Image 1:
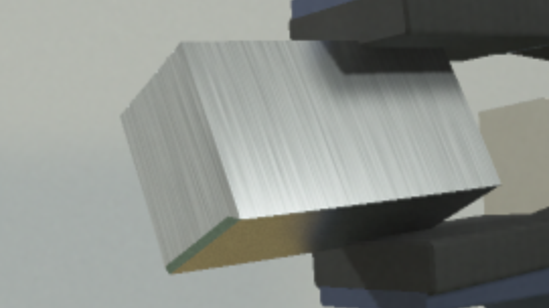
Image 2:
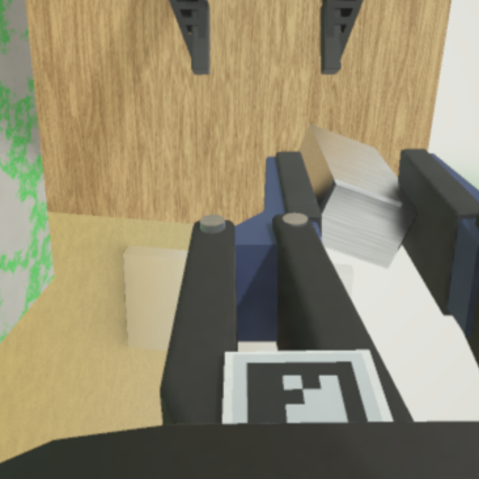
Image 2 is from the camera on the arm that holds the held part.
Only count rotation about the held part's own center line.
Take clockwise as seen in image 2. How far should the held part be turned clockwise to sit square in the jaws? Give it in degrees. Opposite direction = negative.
-22.1
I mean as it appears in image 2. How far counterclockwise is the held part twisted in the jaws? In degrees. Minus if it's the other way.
-22.1
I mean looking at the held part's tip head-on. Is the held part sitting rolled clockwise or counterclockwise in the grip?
counterclockwise
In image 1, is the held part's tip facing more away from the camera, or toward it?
toward
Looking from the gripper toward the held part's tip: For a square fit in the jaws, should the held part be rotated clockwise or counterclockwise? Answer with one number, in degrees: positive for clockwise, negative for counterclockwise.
-22.1
